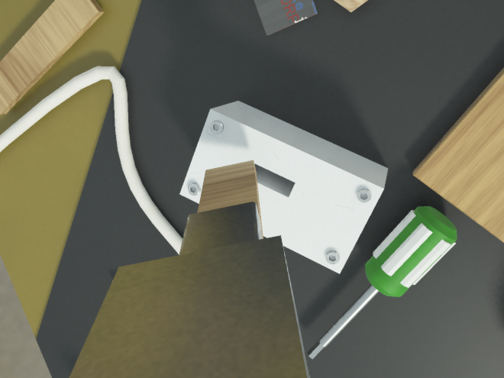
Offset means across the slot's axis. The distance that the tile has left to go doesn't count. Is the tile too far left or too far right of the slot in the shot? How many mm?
Left, 12.7 mm
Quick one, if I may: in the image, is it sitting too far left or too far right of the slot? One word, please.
left
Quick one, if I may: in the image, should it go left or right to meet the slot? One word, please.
right
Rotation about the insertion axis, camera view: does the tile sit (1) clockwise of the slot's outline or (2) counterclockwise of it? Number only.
2
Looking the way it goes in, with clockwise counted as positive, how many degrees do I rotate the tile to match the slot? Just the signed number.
+33
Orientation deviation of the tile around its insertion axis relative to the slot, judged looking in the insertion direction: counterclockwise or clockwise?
counterclockwise
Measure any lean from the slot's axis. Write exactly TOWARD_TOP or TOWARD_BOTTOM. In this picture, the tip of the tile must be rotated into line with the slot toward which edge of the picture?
TOWARD_BOTTOM
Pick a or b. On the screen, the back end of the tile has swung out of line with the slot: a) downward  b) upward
a
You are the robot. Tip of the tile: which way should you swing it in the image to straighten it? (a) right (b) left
a
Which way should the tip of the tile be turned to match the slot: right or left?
Right
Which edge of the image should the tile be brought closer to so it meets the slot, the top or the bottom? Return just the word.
bottom
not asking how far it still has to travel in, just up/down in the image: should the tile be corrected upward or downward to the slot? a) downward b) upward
a
